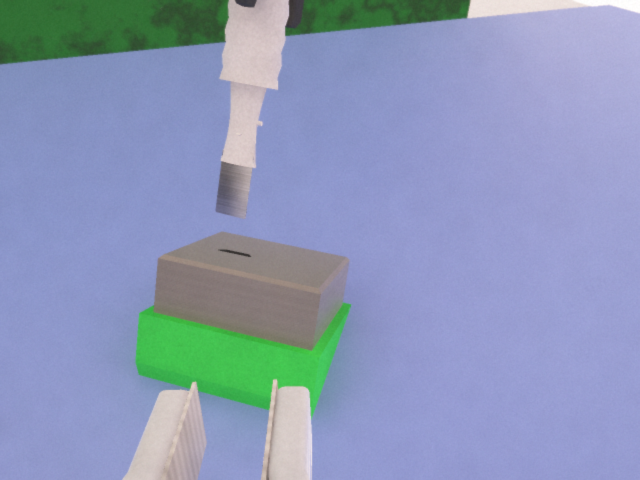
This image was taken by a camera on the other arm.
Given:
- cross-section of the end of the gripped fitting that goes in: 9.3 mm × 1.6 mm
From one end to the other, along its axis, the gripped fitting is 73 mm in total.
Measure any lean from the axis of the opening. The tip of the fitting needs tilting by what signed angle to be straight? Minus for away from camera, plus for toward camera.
+3°
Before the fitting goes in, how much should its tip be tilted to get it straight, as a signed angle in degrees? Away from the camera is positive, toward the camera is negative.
-3°
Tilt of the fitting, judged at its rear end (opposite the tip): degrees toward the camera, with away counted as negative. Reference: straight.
3°
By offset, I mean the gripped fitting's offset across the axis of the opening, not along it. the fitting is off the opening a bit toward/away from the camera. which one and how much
toward, 3 mm
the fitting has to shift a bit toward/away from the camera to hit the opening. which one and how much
away, 3 mm
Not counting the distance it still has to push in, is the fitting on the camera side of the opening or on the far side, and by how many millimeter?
On the camera side, 3 mm.
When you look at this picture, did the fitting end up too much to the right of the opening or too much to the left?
left
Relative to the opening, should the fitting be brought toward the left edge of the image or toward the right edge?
It should be brought toward the right edge.
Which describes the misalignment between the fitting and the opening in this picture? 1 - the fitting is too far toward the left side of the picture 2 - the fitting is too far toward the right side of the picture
1
